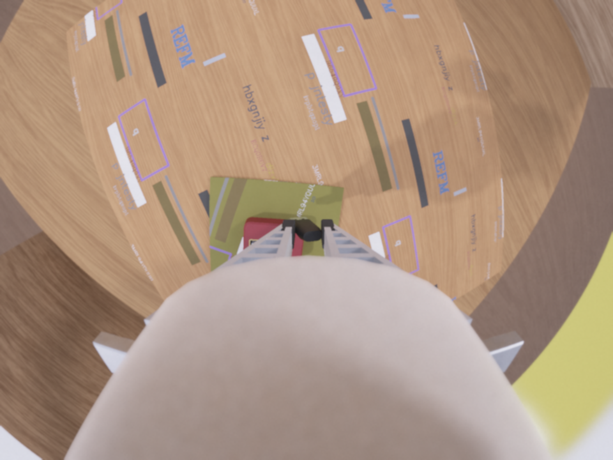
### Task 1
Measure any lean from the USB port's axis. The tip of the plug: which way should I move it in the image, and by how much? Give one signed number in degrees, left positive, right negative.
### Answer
-8°
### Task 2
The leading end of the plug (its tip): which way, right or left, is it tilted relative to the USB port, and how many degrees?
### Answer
Left, 8°
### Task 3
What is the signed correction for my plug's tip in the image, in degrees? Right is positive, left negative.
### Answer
8°
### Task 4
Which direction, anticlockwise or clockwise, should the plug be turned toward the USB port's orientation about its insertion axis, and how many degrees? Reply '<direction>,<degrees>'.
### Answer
clockwise,7
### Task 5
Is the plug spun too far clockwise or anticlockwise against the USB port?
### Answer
anticlockwise
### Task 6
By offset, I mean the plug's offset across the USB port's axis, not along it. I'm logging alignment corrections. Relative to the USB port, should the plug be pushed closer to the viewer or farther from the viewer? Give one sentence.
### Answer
It should be pushed farther from the viewer.
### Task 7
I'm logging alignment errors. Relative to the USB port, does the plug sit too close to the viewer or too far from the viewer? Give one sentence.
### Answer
It sits too close to the viewer.
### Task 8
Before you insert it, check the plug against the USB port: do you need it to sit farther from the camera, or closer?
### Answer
Farther
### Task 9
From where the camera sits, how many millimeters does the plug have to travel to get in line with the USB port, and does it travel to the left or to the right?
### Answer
30.1 mm, to the left
